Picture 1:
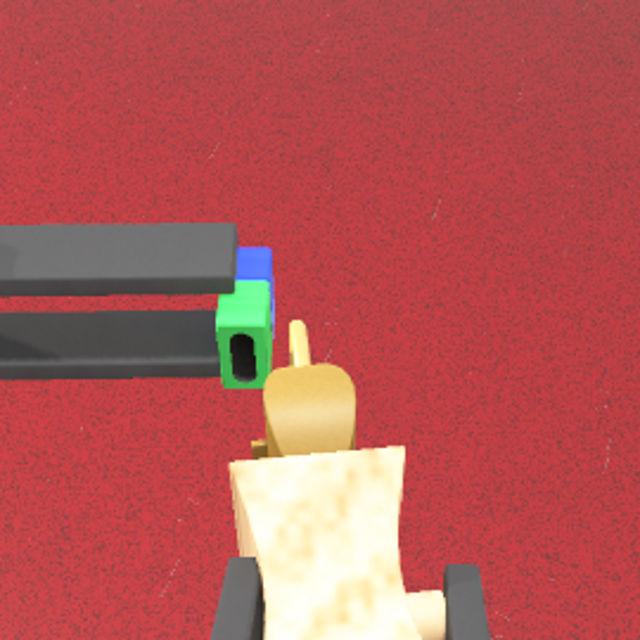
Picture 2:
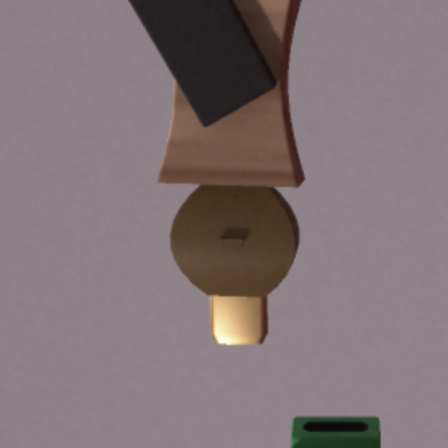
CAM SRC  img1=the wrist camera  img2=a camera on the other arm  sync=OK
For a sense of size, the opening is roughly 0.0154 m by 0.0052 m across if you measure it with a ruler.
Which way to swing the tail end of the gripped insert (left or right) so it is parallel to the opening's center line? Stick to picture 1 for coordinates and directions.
Left
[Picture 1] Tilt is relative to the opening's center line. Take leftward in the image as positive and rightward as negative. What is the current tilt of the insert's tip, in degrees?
8°
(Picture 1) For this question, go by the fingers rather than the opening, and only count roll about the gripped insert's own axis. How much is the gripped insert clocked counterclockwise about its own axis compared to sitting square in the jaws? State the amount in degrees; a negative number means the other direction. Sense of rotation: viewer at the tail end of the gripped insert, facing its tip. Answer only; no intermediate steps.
0
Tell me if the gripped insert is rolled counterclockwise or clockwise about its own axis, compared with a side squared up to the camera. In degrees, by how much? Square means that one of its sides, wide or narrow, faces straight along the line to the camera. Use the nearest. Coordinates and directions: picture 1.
Clockwise, 4°
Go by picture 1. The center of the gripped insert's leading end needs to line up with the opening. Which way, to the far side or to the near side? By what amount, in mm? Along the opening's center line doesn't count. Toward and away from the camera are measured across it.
Far side, 24.0 mm
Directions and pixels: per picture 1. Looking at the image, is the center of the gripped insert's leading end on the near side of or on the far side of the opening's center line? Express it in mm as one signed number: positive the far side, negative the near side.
-24.0
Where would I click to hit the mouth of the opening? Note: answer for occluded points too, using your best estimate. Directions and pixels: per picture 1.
(243, 358)
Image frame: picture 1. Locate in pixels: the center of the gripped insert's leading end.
(297, 340)
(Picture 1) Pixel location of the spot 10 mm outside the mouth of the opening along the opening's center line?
(240, 394)
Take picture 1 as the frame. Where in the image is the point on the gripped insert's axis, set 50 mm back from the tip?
(327, 571)
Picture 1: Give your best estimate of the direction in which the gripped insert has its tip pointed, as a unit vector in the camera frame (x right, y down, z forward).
[-0.14, -0.80, 0.58]
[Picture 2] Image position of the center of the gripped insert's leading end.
(239, 342)
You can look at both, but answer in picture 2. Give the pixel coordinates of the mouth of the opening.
(335, 426)
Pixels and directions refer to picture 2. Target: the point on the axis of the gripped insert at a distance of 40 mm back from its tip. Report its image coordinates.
(236, 166)
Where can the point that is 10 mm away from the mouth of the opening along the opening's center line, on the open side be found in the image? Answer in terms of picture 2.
(335, 387)
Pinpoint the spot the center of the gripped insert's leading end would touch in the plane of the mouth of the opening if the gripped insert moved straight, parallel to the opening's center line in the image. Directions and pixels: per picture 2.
(243, 401)
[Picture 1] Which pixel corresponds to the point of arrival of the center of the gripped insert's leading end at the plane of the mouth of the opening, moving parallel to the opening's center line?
(300, 280)
